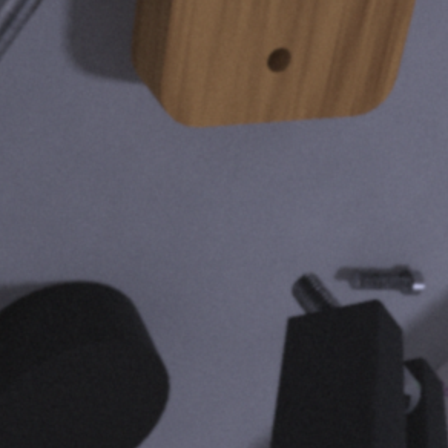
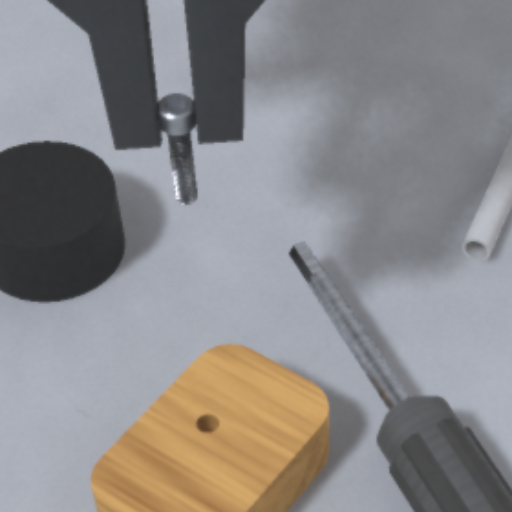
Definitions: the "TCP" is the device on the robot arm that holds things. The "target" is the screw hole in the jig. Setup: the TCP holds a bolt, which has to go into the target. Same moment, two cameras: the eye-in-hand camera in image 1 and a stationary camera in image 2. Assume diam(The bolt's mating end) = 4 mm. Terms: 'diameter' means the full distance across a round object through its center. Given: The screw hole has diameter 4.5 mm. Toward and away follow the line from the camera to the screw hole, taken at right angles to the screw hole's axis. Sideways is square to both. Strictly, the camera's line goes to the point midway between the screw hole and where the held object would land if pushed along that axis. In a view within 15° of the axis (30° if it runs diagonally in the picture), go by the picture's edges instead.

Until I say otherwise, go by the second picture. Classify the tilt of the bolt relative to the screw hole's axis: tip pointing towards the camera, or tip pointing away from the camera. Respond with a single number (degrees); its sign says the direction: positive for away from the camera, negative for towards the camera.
0
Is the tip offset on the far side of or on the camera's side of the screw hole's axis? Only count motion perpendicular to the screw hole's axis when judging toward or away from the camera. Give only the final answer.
Far side
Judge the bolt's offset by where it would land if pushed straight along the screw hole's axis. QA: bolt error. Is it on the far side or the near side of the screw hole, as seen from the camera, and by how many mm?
Far side, 19 mm
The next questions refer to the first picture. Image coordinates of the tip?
(304, 284)
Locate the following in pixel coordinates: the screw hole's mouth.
(279, 60)
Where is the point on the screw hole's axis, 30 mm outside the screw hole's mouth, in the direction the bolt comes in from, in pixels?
(375, 146)
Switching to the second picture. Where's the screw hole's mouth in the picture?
(207, 423)
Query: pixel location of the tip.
(186, 197)
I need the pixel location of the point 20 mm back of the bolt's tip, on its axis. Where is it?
(175, 107)
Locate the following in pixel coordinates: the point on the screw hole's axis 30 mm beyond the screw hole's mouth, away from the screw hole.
(194, 320)
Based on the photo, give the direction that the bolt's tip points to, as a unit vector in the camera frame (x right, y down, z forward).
[-0.02, 0.57, 0.82]
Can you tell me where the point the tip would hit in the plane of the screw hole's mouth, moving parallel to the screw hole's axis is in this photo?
(204, 347)
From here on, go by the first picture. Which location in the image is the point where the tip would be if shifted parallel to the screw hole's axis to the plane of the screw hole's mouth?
(186, 130)
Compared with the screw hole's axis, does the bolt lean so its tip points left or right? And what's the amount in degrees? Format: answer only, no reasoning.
0°
